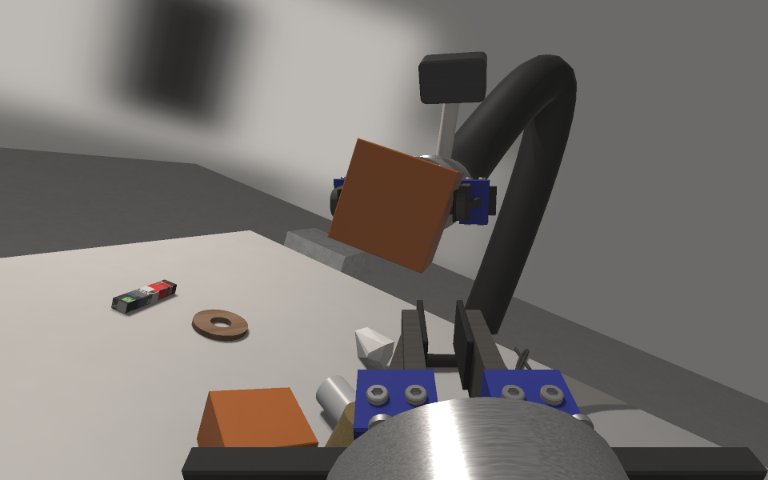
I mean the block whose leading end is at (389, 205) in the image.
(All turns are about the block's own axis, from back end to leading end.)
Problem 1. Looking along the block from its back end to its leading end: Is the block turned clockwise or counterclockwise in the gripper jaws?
counterclockwise
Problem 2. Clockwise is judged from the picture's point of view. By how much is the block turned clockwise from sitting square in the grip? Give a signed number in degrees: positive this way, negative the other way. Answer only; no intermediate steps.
+18
